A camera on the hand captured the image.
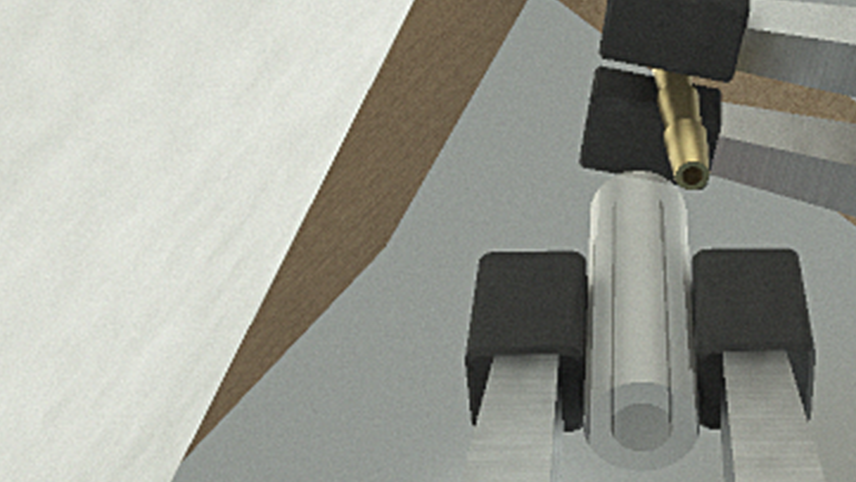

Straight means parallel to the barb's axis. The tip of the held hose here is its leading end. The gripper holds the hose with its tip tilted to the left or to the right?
The tip is tilted to the right.
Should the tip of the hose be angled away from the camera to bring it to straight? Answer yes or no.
no
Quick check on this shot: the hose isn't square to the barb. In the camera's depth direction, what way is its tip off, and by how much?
Away from the camera, 4°
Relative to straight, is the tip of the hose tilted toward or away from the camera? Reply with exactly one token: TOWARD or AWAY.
AWAY
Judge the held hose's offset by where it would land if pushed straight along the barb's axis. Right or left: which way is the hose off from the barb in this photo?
It's off to the left.
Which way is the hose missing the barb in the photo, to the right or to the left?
It's missing it to the left.
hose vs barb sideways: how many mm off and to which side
5.6 mm, left
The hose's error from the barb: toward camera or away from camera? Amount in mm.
Toward camera, 1.7 mm.
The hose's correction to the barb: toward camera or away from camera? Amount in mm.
Away from camera, 1.7 mm.
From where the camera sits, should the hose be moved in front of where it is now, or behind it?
behind
